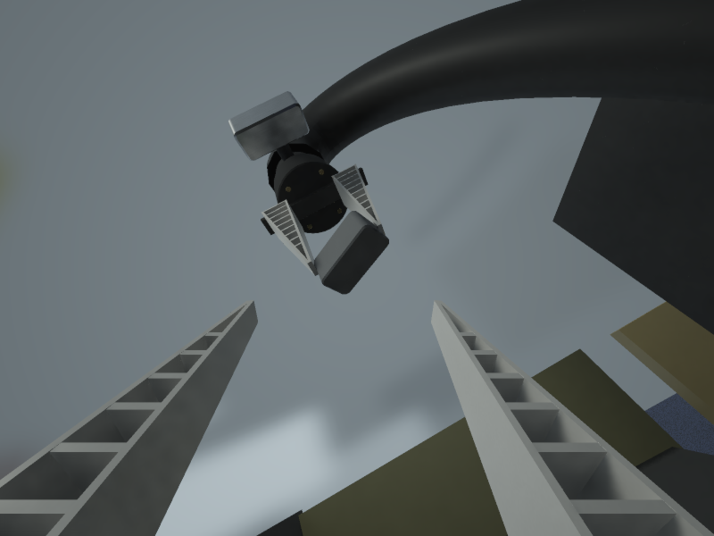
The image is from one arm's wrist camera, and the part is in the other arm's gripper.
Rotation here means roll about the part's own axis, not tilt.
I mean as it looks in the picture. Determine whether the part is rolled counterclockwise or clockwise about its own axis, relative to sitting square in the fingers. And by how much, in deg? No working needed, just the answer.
Counterclockwise, 28°
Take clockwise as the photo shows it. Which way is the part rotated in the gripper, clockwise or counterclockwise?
Counterclockwise
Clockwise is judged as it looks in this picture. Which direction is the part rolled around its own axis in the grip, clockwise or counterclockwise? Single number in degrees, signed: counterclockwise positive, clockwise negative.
28
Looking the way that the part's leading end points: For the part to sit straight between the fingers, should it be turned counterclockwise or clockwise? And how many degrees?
Counterclockwise, 28°
